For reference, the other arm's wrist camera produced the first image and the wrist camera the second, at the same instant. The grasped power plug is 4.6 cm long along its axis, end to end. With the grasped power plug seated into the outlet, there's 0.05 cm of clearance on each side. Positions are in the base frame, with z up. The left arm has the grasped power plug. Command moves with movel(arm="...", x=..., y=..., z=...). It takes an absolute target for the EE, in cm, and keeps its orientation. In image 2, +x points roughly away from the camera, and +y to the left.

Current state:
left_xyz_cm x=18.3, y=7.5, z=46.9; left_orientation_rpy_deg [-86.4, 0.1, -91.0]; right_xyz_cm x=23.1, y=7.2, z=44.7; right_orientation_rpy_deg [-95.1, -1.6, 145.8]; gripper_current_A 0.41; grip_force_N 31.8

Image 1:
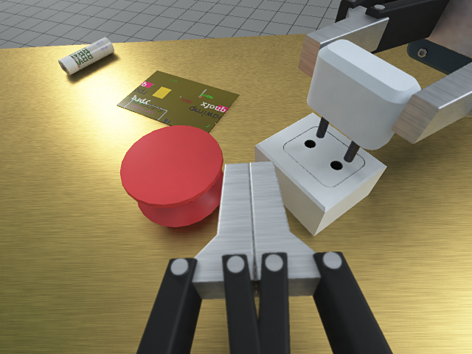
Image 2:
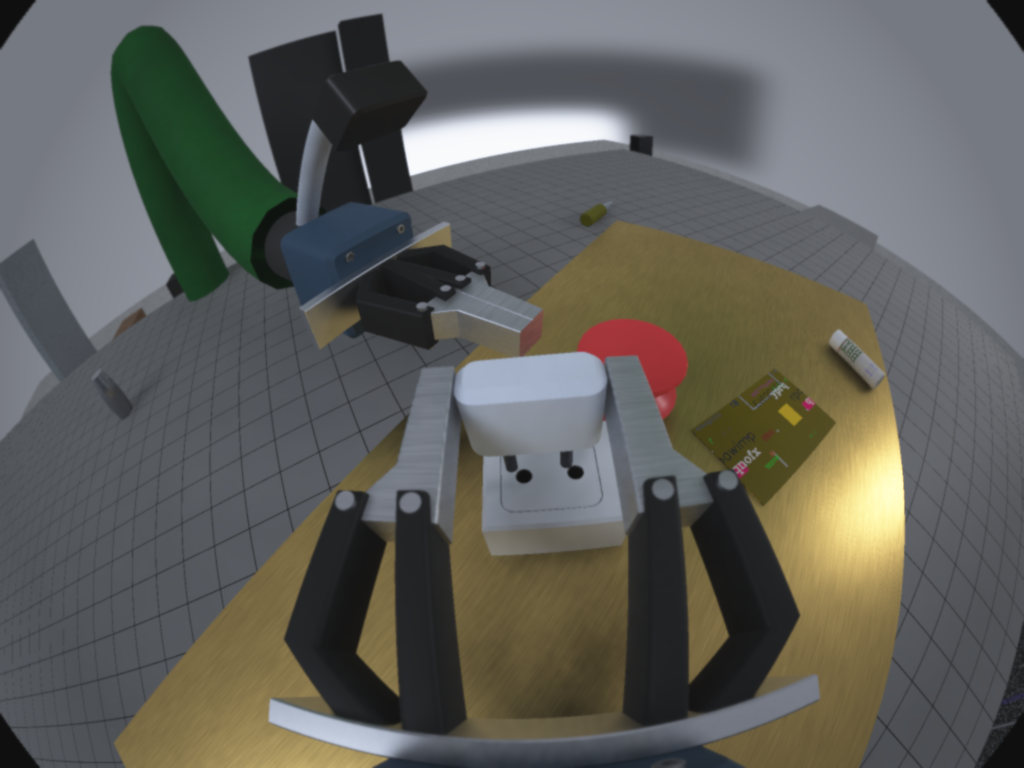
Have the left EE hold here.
movel(arm="left", x=18.3, y=7.5, z=46.9)

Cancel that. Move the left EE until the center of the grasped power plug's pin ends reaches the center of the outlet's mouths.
movel(arm="left", x=18.4, y=7.1, z=46.1)
